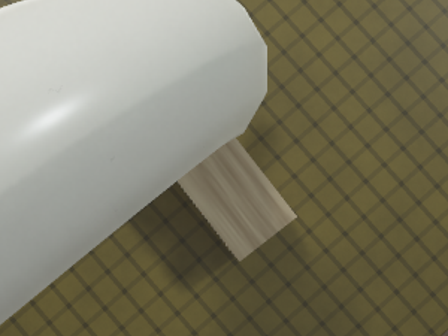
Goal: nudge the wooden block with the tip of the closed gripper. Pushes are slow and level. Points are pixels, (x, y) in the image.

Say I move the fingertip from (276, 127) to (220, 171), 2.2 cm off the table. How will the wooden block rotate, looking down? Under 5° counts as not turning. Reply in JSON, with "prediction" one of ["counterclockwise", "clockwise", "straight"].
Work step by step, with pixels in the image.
In the image, it goes mostly left.
The center of mass is at (232, 196).
The push's line passes above the center of mass.
Pushing left, above the center of mass, turns it counterclockwise.
Answer: {"prediction": "counterclockwise"}
